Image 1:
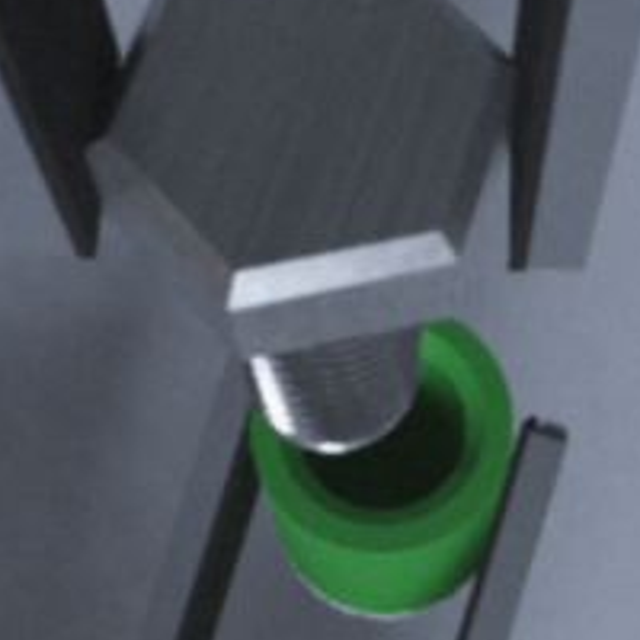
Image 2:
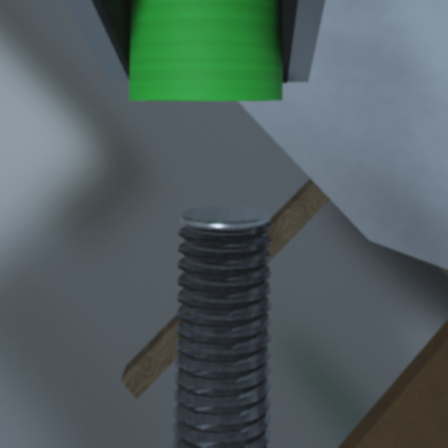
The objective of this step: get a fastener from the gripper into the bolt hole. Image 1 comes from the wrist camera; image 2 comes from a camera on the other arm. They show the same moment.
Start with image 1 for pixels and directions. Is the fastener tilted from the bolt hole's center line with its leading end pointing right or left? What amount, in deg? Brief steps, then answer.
Leading end at [334, 370]
50 mm back along its center line: [307, 122]
If it were straight, that would be at [297, 124]
The difference has a component of 10.4 px right
At about 15.37 px/mm, that's 10.4 / 15.37 = 0.7 mm
Its tail end leans asin(0.7 / 50) = 1° that way, so its leading end points left
Answer: Left, 1°
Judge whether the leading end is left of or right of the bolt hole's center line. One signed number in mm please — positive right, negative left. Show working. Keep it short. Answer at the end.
Leading end at [334, 370], bolt hole at [382, 421]
Gap along the axis ≈ 18.8 mm
Pushed straight in, it lands at [343, 430]
Its miss has a component of 40.2 px left
Scale that way ≈ 9.93 px/mm
Offset = 40.2 / 9.93 = 4.0 mm
Answer: -4.0
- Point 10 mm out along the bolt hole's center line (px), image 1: [380, 390]
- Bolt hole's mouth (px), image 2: [206, 100]
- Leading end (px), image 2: [225, 212]
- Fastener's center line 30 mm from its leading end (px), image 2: [222, 400]
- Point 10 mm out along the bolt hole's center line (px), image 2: [206, 158]
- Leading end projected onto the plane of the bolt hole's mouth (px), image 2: [225, 100]
